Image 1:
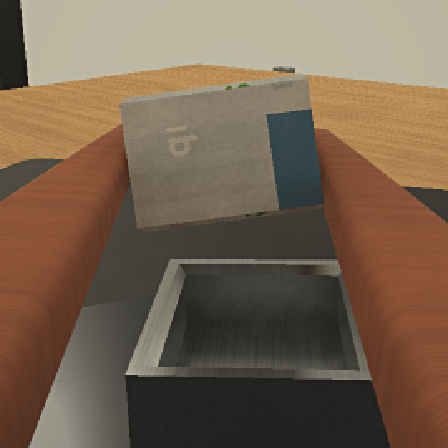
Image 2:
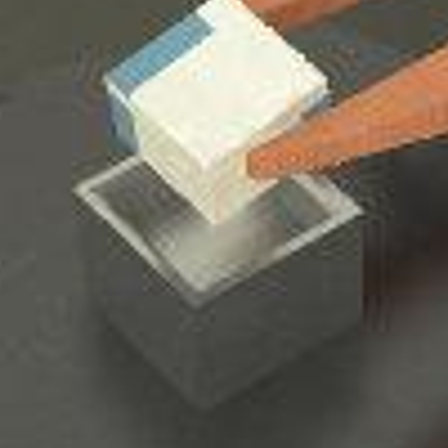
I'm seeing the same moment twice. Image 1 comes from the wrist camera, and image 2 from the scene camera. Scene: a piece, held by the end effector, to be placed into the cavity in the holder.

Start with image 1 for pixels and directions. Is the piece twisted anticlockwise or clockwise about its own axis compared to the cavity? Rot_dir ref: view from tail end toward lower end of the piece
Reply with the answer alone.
anticlockwise

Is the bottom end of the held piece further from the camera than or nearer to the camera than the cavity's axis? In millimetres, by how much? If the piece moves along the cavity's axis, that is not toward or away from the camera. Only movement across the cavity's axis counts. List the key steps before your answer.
Image 1: lower end at (232,204), cavity at (259,307)
Image 2: lower end at (226,139), cavity at (218,199)
Let g be the gap along the axis, d the offset away from image 1's camera, and s the offset to the right in image 1
s ≈ -5.2 mm
In image 1 it looks 20.5 mm out along the axis: 0.87 g + 0.5 d + 0.01 s = 20.5
In image 2 it looks 13.1 mm out along the axis: 0.7 g - 0.42 d + 0.57 s = 13.1
Solving: g = 23.3 mm, d = 0.6 mm
Final answer: 0.6 mm further

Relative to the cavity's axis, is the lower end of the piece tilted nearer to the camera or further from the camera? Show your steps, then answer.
If it were straight, the piece would be seen about 70° from end-on
It's seen about 79° from end-on
Its tail end leans 79 - 70 = 9° further from the camera, so its lower end points nearer to the camera
Final answer: nearer

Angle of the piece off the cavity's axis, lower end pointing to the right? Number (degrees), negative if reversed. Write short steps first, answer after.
Lower end at (232,204)
20 mm back along its center line: (219,108)
If it were straight, that would be at (230,109)
The difference has a component of 11.2 px to the left
At about 4.93 px/mm, that's 11.2 / 4.93 = 2.3 mm
Its tail end leans asin(2.3 / 20) = 7° that way, so its lower end points to the right
Final answer: 7

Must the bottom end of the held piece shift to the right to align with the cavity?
yes

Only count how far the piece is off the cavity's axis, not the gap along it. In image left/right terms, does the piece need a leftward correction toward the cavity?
No
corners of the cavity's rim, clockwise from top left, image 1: (185,267), (338,268), (361,363), (156,359)
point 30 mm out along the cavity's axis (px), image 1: (257,173)
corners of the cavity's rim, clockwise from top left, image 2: (102,190), (236,119), (334,209), (198,285)
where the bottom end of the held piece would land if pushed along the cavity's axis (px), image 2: (230,213)
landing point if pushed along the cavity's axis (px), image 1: (235,306)
